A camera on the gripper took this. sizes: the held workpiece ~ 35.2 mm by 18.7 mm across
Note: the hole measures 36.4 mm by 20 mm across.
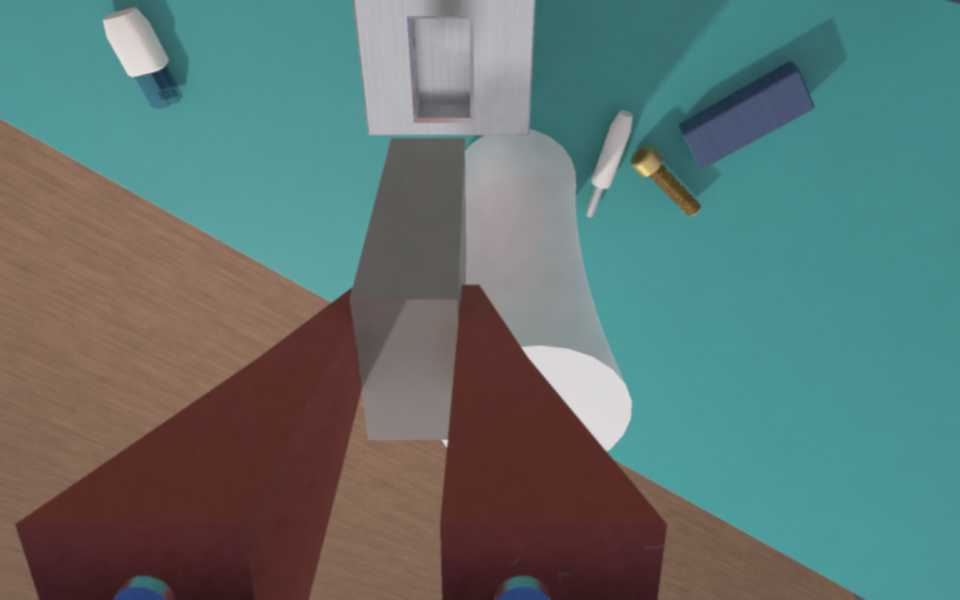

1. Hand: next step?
Swing the held workpiece's tail end 4° away from the camera, pivoting on its leading end. Shift the held workpiece 1.6 mm toward the camera. Then push it straight in.
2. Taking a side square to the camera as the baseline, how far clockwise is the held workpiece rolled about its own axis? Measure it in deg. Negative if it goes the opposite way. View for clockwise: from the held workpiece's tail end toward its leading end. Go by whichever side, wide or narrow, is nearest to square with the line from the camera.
-8
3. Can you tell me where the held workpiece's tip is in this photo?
(430, 199)
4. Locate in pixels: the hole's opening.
(442, 72)
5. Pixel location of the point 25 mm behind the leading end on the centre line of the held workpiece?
(424, 248)
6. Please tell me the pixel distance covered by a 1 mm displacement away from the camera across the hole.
2.7
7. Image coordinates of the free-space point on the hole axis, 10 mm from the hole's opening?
(441, 83)
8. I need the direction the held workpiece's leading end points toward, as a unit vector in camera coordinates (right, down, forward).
[0.00, -0.58, 0.81]
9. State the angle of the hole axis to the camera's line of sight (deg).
22
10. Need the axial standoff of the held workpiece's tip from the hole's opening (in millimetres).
81.9
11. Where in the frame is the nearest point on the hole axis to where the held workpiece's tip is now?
(430, 194)
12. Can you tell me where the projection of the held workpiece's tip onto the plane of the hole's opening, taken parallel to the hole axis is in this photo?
(442, 76)
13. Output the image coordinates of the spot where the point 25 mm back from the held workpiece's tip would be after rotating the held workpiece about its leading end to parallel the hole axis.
(425, 255)
